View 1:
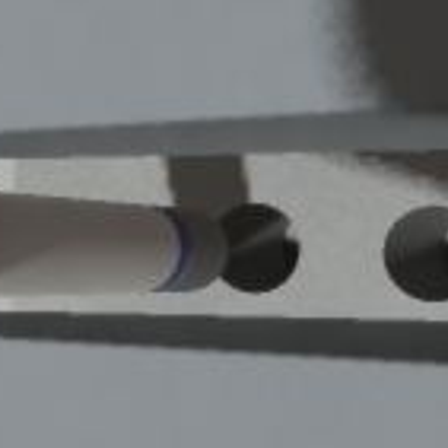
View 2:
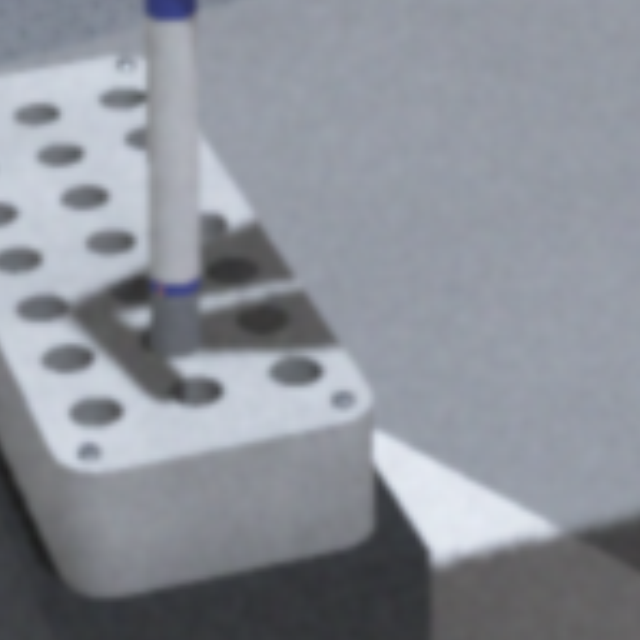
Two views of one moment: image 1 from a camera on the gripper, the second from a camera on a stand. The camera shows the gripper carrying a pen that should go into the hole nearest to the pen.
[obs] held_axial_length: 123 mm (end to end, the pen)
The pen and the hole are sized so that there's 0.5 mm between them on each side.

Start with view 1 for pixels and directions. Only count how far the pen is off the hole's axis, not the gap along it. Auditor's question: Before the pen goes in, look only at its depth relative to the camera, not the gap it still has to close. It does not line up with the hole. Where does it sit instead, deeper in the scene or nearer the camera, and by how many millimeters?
Deeper in the scene, 3.2 mm
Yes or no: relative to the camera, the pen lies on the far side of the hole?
Yes
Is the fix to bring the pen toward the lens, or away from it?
Toward the lens, 3.2 mm.
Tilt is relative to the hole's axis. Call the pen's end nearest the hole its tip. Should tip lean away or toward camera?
toward
